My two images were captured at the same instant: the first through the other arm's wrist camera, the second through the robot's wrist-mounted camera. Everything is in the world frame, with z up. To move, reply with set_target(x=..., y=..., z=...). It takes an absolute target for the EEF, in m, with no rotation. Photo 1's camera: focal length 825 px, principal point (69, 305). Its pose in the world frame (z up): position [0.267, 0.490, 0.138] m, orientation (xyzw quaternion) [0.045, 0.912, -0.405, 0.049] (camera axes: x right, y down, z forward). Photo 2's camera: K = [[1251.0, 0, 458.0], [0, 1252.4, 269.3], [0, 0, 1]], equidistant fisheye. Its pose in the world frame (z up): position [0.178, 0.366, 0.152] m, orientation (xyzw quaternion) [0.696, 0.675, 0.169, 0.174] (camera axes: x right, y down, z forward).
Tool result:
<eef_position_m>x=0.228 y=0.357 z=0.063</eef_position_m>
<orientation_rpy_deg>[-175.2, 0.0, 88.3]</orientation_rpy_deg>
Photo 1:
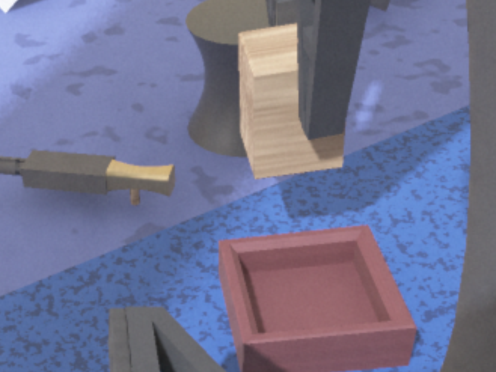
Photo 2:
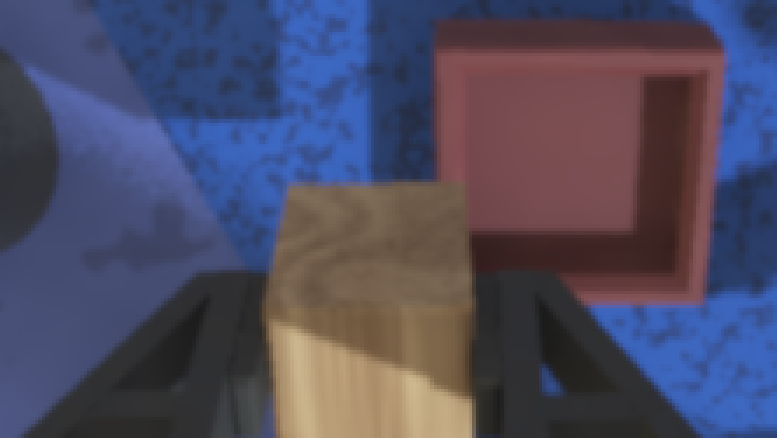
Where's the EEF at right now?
x=0.228 y=0.357 z=0.063
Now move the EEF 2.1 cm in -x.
set_target(x=0.207, y=0.357, z=0.063)
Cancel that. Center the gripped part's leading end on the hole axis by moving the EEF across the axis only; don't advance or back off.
set_target(x=0.228, y=0.376, z=0.063)
